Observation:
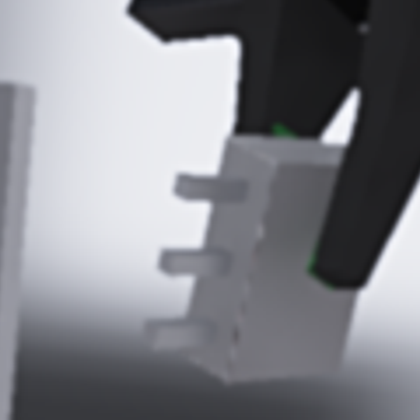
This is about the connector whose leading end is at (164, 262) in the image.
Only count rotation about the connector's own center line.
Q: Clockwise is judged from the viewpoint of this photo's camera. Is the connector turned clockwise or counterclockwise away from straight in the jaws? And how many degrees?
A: 19 degrees clockwise
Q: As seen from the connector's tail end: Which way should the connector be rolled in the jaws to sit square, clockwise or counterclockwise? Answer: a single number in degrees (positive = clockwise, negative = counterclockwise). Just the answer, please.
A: 19
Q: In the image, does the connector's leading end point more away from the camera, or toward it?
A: toward
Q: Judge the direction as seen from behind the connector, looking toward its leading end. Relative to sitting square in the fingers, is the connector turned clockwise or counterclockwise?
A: counterclockwise
